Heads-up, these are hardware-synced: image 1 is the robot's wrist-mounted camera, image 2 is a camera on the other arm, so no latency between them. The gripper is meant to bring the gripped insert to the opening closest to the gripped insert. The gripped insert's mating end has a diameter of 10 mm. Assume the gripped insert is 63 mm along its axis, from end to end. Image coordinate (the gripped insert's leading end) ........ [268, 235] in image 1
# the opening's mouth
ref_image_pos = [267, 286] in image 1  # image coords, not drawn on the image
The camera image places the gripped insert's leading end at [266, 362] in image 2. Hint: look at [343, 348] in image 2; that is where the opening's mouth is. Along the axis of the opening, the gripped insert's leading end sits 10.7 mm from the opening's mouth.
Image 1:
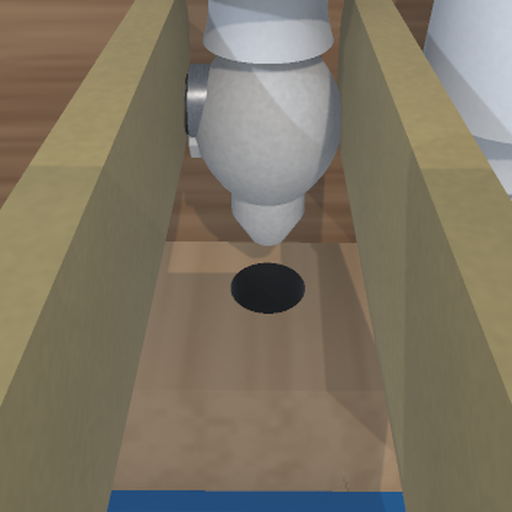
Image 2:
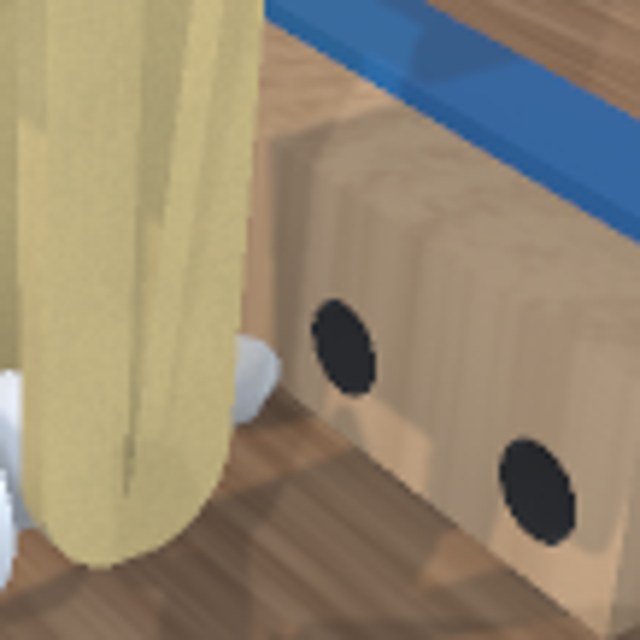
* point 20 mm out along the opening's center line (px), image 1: [269, 171]
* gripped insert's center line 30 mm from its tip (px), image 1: [268, 34]
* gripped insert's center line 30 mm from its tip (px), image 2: [25, 450]
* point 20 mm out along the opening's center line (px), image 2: [193, 402]
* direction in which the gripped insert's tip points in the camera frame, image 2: [0.80, -0.26, 0.54]
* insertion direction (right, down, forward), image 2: [0.81, -0.26, 0.54]
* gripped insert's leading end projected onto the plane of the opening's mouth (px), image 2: [345, 335]
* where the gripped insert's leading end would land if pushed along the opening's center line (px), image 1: [267, 295]
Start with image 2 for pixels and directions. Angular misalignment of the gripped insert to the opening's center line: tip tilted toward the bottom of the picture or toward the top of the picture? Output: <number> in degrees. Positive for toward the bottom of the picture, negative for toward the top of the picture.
-1
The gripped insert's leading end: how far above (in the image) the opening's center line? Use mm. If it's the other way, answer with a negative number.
1
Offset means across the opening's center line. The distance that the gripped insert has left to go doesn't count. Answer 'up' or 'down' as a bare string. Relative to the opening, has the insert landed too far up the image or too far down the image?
up
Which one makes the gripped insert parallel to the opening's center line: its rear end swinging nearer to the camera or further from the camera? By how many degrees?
further, 1°
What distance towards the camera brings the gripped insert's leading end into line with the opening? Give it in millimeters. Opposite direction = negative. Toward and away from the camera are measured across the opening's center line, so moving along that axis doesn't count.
-1
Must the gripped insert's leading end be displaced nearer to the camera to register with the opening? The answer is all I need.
no
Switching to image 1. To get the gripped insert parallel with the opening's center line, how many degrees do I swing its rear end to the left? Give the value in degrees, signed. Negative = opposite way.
-1
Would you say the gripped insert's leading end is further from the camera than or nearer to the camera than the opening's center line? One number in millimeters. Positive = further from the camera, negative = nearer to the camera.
-2
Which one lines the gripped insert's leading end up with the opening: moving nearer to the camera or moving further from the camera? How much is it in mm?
further, 2 mm
